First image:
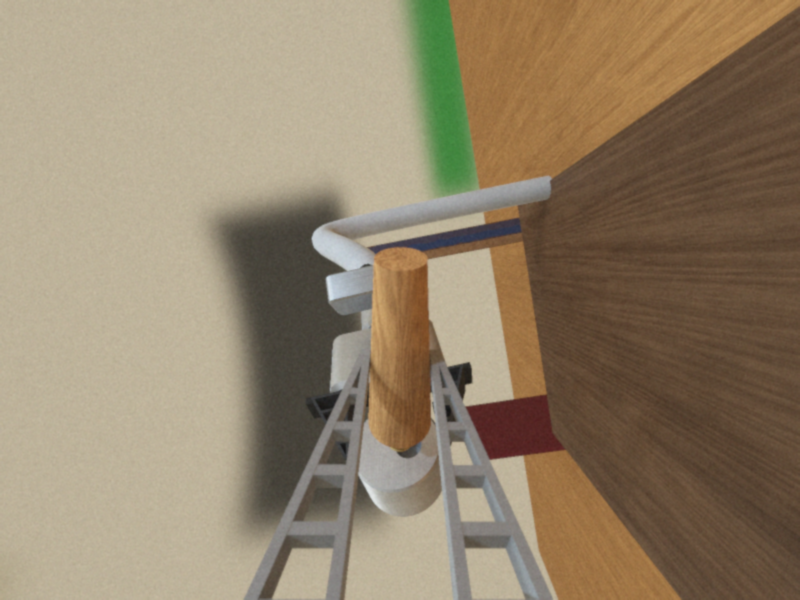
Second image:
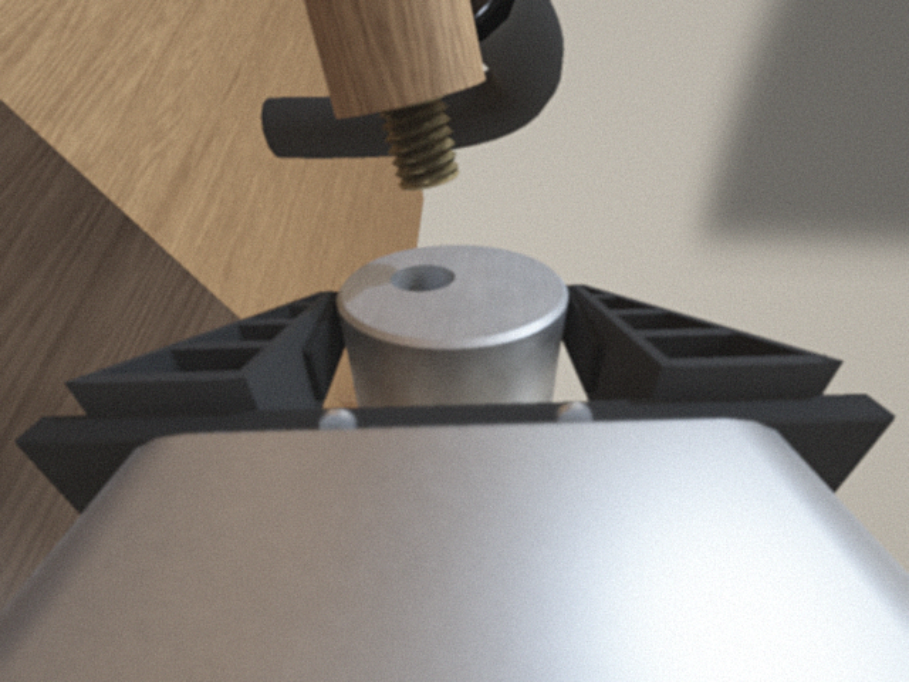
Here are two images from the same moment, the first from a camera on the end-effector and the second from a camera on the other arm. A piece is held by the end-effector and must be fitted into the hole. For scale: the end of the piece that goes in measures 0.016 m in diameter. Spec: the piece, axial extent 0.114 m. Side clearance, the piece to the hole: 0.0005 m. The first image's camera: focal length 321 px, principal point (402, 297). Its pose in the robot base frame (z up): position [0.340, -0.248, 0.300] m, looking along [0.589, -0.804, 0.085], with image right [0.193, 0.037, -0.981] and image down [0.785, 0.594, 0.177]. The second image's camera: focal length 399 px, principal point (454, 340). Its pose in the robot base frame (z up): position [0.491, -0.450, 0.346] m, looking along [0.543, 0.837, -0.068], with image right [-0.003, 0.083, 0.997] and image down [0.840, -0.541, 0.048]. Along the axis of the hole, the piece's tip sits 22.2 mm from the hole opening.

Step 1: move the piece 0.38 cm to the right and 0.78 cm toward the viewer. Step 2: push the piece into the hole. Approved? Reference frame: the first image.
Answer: Not yet. That move goes the wrong way. Swing the piece's rear end 11.1° to the left, pivoting on its tip. Shift the piece 0.38 cm to the right and 0.78 cm away from the viewer. Then guide it straight in.

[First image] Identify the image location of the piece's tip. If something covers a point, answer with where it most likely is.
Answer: (399, 439)

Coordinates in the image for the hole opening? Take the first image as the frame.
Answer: (408, 444)

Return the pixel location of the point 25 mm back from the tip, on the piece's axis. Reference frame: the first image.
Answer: (399, 410)

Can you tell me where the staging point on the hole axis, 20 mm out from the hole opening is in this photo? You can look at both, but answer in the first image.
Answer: (402, 427)

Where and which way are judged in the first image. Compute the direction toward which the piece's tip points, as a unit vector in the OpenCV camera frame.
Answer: [-0.01, 0.84, 0.53]

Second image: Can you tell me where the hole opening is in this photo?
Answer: (422, 277)

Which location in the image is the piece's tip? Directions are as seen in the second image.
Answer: (429, 180)

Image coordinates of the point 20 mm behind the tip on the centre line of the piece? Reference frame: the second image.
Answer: (407, 87)

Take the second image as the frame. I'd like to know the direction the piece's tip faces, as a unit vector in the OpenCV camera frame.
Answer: [0.21, 0.79, 0.58]

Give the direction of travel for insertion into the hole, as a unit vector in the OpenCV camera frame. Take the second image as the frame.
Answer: [0.02, 0.84, 0.54]

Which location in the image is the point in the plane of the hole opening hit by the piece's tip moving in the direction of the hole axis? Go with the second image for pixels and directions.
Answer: (433, 265)

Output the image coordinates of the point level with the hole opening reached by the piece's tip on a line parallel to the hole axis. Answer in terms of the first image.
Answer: (406, 458)

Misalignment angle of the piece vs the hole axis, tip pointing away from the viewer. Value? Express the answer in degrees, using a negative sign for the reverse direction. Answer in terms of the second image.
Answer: 2.4
